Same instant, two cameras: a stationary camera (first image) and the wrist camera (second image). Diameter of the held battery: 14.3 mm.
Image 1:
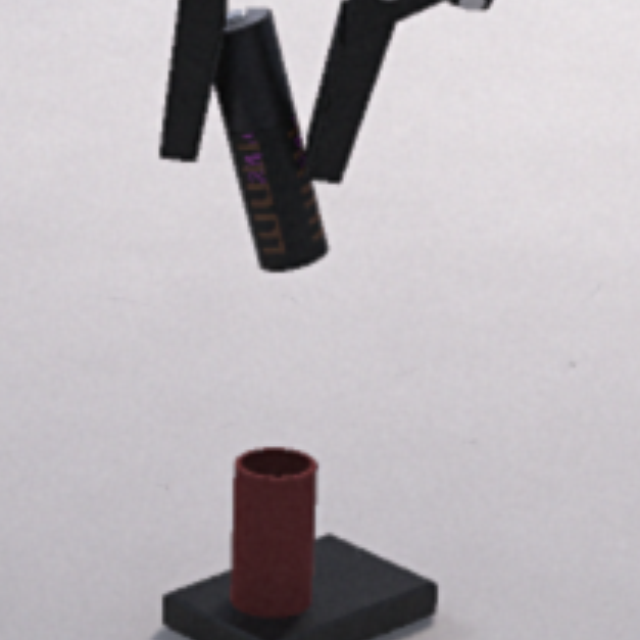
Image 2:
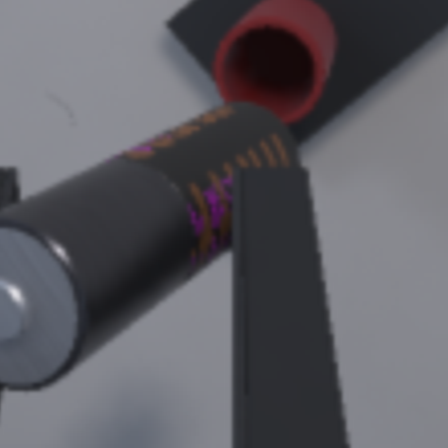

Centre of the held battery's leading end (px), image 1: (294, 258)
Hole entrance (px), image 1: (275, 462)
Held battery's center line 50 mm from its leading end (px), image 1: (235, 19)
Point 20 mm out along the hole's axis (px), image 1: (279, 372)
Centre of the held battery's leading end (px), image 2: (244, 160)
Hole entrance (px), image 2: (268, 72)
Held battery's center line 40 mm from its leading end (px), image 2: (70, 267)
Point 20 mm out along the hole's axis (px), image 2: (253, 97)
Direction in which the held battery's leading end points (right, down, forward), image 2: [0.40, -0.09, 0.91]
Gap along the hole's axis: 45.3 mm
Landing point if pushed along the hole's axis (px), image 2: (282, 88)
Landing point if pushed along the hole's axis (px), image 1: (286, 467)
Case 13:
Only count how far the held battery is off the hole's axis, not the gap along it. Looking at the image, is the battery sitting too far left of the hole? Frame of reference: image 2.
No
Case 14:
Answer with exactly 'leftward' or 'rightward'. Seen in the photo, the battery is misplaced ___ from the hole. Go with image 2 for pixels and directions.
rightward
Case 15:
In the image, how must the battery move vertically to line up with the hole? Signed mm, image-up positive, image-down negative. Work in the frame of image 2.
+2.5 mm
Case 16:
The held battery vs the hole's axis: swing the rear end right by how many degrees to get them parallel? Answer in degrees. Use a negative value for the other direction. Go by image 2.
15
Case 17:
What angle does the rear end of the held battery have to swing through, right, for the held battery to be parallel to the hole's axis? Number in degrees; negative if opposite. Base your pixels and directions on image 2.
15
